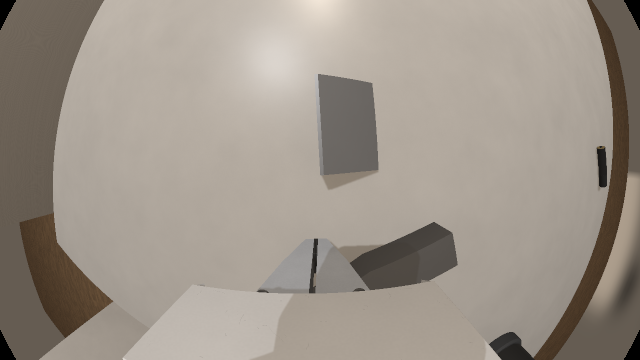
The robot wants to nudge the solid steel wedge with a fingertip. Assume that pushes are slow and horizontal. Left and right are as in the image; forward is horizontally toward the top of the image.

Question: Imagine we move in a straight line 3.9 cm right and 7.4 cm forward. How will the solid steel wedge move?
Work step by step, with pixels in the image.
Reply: The push goes from (316, 247) to (376, 137).
In the image, it goes mostly up.
The center of mass is at (340, 125).
The push's line passes right of the center of mass.
Pushing up, right of the center of mass, turns it counterclockwise.
Answer: It slides, and turns counterclockwise by about 25° (seen from above).

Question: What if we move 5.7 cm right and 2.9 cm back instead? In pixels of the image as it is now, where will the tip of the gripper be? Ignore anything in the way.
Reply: (391, 279)

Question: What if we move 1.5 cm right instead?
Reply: (337, 247)

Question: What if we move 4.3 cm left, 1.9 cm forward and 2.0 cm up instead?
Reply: (244, 229)

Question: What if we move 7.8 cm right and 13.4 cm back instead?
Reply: (395, 359)
